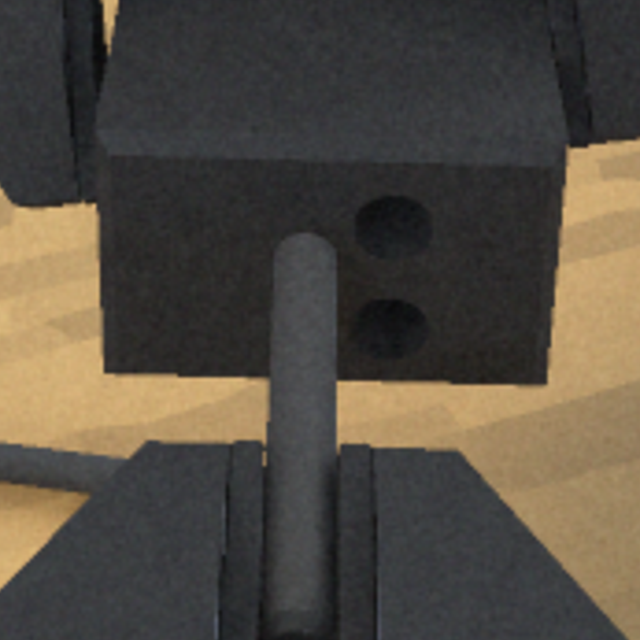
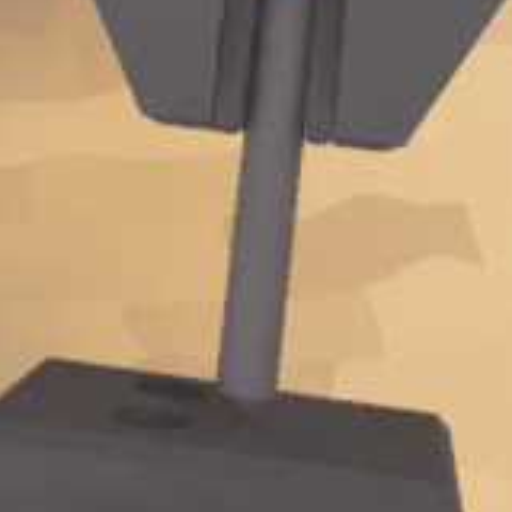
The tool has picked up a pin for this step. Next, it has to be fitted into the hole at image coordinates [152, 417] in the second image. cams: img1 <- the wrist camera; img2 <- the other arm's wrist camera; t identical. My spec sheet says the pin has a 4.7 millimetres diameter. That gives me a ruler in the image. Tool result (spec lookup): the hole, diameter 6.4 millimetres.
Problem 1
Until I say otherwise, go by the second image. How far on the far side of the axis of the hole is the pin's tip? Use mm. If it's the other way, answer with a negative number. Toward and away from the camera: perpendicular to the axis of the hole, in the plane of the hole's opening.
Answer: -0.2

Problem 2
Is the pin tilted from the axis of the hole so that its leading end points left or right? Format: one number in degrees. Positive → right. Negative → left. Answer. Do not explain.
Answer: 0.0

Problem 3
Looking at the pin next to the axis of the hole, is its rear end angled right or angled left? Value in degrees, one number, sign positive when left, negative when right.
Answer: 0.0

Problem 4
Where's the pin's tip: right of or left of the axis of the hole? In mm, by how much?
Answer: 6.8 mm right

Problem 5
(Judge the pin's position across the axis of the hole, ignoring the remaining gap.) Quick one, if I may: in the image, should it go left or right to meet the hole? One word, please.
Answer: left
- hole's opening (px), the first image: (393, 228)
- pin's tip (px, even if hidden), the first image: (305, 249)
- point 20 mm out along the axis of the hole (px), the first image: (403, 446)
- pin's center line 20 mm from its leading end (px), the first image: (301, 474)
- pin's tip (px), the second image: (244, 402)
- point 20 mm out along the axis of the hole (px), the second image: (184, 150)
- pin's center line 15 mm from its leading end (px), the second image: (266, 200)
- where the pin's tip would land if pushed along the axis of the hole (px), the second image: (241, 429)
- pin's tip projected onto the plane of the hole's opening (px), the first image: (305, 231)
